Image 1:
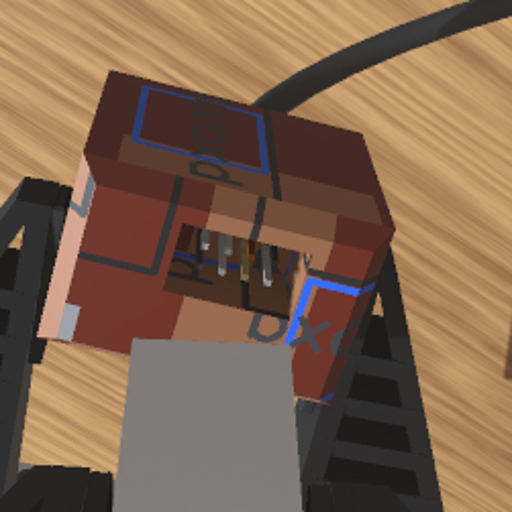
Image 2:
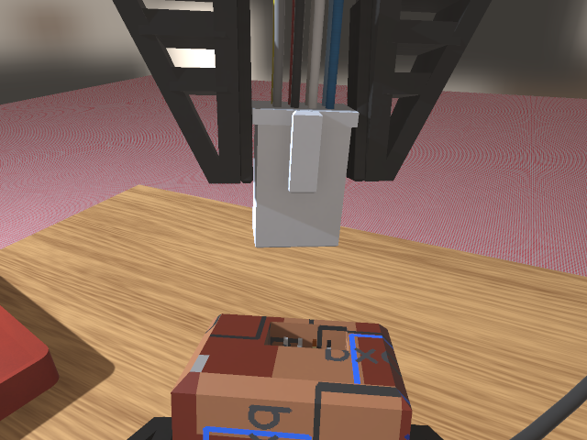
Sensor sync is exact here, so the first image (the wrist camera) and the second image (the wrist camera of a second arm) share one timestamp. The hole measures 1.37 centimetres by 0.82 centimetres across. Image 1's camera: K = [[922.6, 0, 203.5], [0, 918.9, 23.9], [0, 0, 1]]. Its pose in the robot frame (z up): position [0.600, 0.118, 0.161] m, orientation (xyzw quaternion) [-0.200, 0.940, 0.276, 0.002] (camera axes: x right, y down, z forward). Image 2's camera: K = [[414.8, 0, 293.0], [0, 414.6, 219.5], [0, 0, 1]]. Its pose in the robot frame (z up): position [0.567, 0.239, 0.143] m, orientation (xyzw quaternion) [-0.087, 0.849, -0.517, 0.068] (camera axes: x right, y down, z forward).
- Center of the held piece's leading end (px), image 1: [209, 370]
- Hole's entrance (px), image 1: [237, 272]
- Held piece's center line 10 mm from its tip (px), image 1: [207, 477]
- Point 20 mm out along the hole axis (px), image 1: [241, 410]
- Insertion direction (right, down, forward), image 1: [0.02, -0.31, 0.95]
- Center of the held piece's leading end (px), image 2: [293, 237]
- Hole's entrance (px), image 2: [307, 335]
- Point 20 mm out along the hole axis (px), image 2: [312, 220]
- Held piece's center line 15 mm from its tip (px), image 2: [299, 146]
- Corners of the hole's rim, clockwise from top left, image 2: [270, 321], [346, 326], [349, 350], [263, 344]
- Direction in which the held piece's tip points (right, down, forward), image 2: [-0.06, 0.91, 0.40]
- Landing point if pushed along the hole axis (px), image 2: [290, 332]
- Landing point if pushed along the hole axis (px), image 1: [211, 260]
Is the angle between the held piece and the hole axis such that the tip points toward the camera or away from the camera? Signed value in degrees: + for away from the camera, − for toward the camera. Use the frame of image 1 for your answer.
-11
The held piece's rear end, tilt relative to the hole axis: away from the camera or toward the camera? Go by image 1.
Away
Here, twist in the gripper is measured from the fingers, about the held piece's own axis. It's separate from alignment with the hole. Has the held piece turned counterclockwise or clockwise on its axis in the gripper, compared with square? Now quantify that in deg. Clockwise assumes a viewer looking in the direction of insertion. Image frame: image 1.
0°
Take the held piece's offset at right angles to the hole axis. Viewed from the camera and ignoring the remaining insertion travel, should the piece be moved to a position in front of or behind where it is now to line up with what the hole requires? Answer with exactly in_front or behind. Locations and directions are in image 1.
behind
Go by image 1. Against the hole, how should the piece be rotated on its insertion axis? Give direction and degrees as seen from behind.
Clockwise 13°
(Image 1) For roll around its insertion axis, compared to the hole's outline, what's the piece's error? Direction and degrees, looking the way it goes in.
Counterclockwise 13°
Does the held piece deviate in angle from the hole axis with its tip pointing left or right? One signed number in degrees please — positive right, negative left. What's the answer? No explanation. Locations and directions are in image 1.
1
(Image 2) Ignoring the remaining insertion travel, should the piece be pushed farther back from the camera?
No.
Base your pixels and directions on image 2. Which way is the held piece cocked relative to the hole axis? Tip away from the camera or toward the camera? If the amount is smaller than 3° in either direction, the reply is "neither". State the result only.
Away
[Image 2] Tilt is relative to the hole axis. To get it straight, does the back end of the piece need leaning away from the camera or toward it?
Away from the camera
